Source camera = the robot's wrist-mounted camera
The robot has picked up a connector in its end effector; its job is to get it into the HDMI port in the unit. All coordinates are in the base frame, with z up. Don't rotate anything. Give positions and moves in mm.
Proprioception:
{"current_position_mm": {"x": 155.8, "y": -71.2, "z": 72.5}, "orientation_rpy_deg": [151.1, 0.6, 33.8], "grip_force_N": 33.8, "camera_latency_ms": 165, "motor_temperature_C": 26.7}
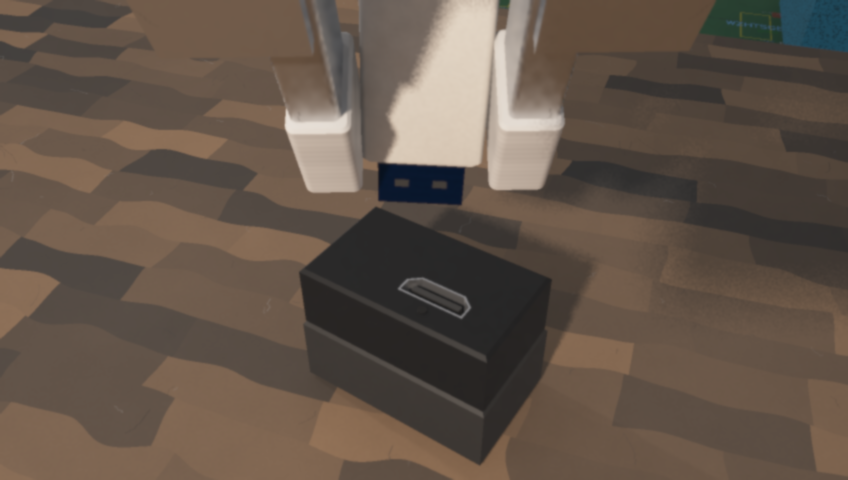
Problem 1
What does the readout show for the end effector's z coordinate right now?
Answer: 72.5 mm
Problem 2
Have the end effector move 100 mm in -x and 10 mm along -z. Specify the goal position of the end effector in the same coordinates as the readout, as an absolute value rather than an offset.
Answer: {"x": 55.8, "y": -71.2, "z": 62.5}
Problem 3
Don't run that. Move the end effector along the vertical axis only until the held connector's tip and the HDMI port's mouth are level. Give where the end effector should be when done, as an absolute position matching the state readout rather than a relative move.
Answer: {"x": 155.8, "y": -71.2, "z": 43.5}
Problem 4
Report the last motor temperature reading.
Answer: 26.7 C
